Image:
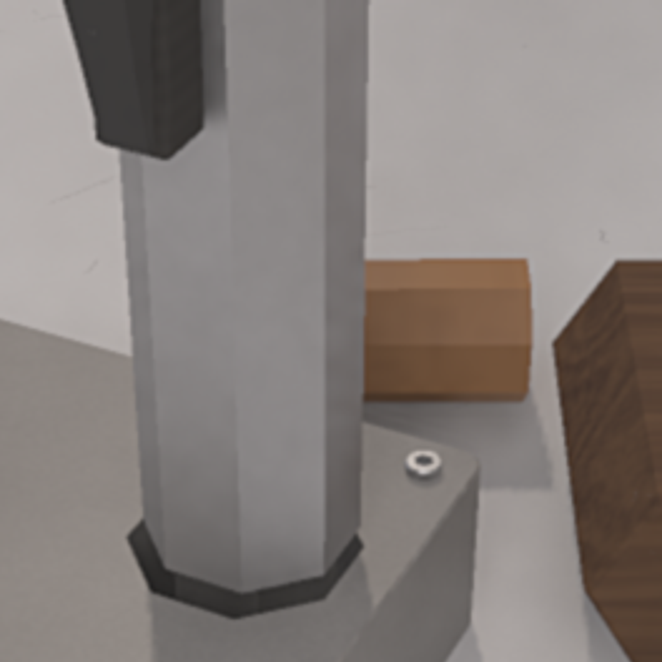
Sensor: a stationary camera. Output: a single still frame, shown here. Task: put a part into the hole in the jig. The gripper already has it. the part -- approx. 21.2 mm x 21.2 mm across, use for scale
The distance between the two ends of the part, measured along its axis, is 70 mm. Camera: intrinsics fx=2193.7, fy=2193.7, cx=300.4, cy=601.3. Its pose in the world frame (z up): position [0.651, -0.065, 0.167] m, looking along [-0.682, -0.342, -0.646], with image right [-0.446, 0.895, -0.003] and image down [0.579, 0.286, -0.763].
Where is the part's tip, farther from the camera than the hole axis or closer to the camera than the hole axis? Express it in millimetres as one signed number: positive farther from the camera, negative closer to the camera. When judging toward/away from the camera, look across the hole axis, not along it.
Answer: 0

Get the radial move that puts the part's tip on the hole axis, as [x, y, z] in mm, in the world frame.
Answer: [0.5, -0.6, 0.0]

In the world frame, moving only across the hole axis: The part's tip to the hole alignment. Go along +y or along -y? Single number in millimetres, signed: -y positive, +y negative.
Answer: 1

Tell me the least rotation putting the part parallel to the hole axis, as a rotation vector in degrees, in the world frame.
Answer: [0, 0, 0]

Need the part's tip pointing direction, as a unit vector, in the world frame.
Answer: [0.00, 0.00, -1.00]

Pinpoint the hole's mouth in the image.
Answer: (244, 541)

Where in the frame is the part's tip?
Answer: (251, 529)

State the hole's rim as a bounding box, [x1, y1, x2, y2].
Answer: [129, 472, 359, 616]

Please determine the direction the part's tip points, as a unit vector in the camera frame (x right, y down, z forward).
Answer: [0.01, 0.76, 0.65]

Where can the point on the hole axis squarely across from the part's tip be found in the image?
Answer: (244, 530)

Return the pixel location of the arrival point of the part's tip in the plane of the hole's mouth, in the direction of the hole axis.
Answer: (252, 540)
